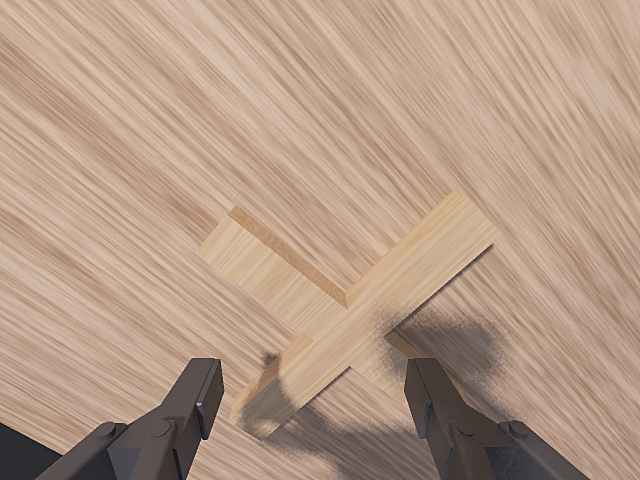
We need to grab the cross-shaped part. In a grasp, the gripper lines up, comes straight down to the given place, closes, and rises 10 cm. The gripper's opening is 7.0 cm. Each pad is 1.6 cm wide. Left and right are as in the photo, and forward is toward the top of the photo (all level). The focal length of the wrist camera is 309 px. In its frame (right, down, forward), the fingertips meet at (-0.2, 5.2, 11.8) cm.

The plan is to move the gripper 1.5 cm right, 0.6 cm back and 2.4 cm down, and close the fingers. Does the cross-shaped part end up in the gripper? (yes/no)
no

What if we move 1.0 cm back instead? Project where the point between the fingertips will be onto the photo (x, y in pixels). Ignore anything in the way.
(314, 394)

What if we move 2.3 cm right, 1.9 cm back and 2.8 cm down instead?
(361, 360)

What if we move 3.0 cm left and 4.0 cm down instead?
(254, 315)

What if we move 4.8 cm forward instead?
(313, 259)

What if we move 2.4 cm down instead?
(314, 336)

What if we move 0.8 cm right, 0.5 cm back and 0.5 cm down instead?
(334, 375)
